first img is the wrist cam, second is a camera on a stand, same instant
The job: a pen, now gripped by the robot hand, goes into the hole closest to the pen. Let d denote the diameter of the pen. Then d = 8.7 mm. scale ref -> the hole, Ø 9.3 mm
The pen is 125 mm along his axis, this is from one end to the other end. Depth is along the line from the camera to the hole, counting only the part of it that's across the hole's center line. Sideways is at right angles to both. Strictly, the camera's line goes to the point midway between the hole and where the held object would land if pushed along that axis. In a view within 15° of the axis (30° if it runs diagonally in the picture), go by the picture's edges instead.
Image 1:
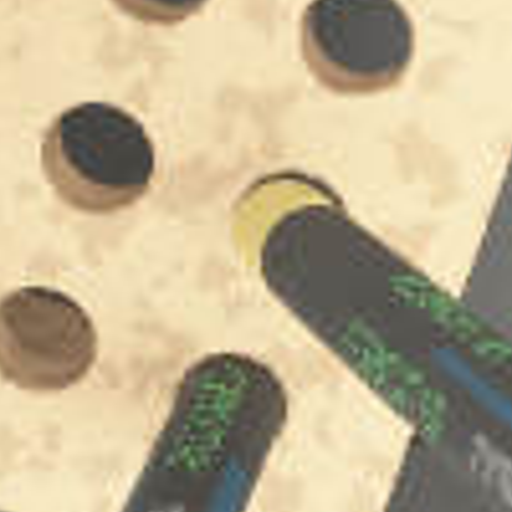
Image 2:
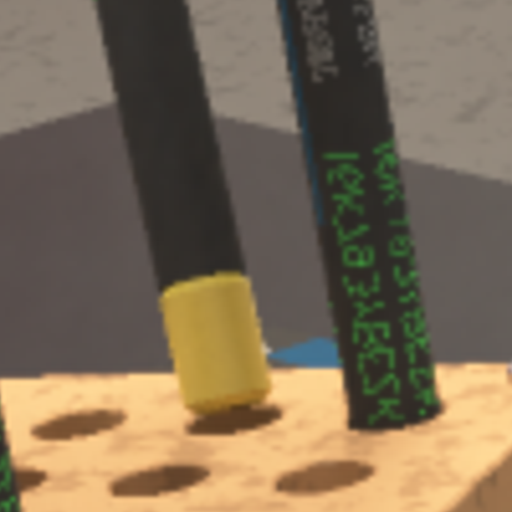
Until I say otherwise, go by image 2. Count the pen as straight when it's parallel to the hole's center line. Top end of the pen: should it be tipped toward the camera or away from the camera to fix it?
toward

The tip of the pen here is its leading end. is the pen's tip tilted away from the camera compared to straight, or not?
no

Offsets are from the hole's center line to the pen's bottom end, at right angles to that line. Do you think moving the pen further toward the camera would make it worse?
Yes

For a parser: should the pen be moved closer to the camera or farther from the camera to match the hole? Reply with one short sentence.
It should be moved farther from the camera.
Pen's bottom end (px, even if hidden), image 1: (281, 230)
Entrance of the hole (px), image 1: (292, 227)
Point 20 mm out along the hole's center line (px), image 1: (258, 298)
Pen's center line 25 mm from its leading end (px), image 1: (351, 290)
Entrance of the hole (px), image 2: (235, 418)
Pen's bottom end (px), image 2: (230, 408)
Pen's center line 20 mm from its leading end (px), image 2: (185, 204)
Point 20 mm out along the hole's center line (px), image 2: (198, 219)
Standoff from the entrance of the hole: 1.3 mm
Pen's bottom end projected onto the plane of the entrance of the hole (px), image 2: (233, 421)
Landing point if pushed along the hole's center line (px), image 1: (283, 226)
